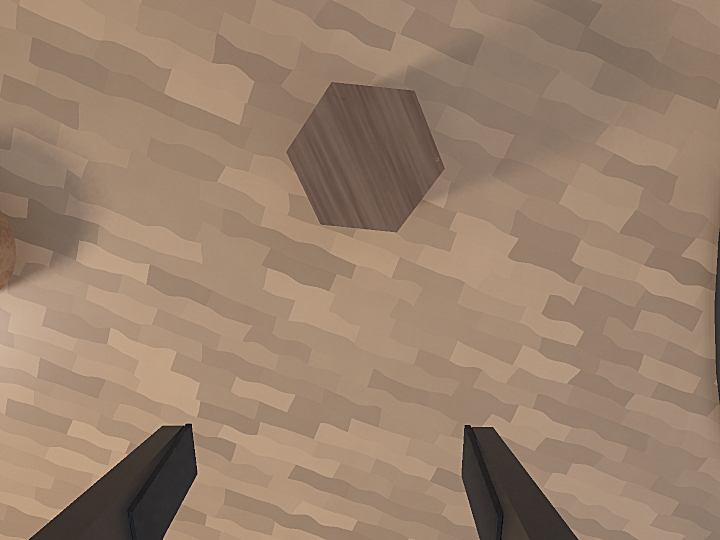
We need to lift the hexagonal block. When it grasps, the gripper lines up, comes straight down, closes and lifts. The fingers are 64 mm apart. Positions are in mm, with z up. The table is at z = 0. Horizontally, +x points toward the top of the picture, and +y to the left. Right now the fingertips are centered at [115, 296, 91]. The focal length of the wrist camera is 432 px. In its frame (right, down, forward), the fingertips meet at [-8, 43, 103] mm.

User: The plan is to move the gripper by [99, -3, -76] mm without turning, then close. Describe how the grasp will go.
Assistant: A finger catches its edge, and pushes it aside.
